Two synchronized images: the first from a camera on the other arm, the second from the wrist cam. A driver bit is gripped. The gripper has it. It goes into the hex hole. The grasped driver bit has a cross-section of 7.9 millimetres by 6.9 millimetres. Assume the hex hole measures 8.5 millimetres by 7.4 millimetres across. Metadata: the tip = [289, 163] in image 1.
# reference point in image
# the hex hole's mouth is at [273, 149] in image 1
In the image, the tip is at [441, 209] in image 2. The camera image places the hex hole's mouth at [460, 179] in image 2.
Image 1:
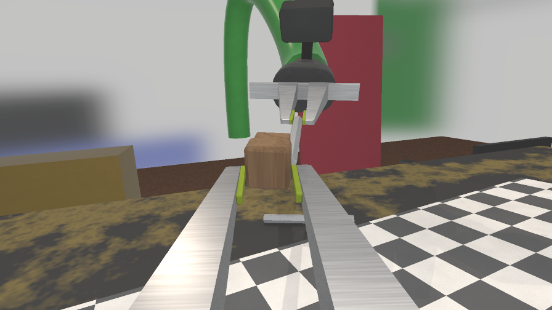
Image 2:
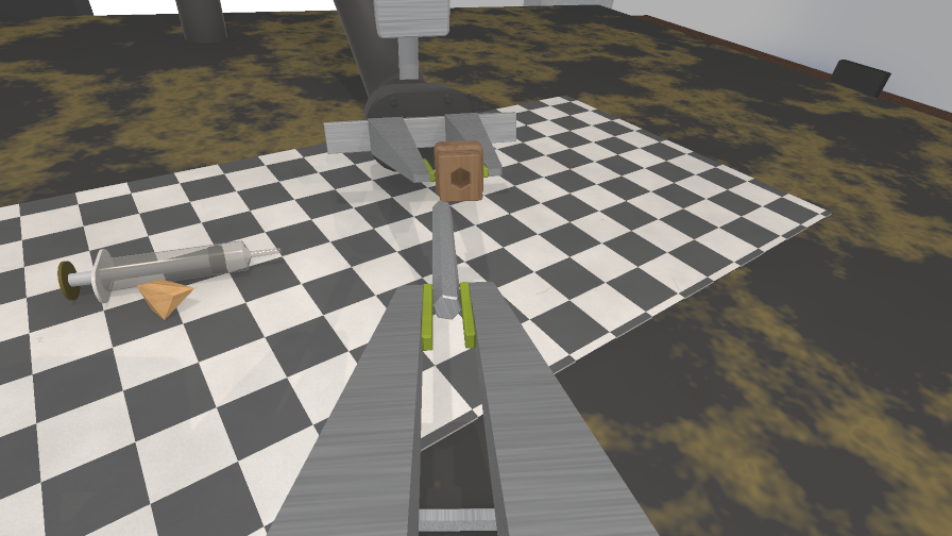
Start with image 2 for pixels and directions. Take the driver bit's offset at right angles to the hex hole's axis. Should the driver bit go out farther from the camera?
No
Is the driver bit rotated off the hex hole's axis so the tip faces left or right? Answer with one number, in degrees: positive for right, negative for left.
0
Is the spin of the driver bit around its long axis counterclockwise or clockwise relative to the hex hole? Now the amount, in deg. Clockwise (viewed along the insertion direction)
counterclockwise, 16 degrees
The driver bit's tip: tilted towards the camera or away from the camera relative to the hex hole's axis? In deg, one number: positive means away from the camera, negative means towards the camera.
0
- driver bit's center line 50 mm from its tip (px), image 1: [295, 132]
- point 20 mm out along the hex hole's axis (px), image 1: [278, 135]
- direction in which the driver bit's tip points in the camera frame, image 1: [-0.13, 0.41, -0.90]
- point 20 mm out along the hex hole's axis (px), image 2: [463, 193]
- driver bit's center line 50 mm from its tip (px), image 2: [444, 260]
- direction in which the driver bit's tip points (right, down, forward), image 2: [-0.07, -0.43, 0.90]
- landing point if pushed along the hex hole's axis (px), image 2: [441, 204]
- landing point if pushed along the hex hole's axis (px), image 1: [289, 168]
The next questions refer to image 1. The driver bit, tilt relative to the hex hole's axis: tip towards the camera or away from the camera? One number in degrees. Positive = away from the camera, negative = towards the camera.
0
